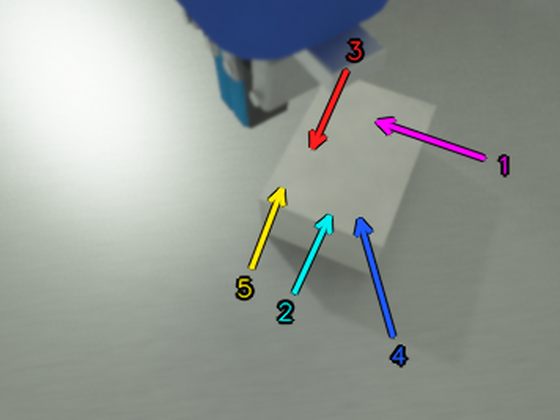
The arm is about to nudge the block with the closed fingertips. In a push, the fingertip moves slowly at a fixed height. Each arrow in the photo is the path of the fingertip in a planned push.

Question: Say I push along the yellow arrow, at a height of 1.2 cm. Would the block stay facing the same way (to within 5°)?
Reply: No
